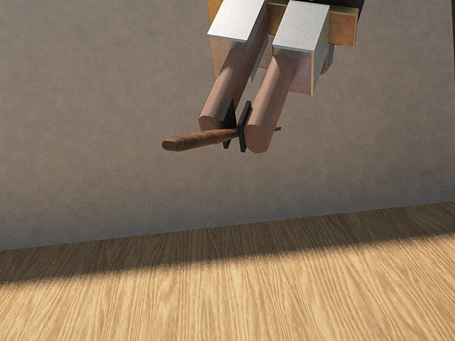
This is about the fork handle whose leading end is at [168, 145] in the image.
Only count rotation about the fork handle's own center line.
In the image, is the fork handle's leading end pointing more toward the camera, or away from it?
toward
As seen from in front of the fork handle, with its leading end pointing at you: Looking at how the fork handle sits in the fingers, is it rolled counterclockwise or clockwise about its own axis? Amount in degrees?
counterclockwise, 5 degrees
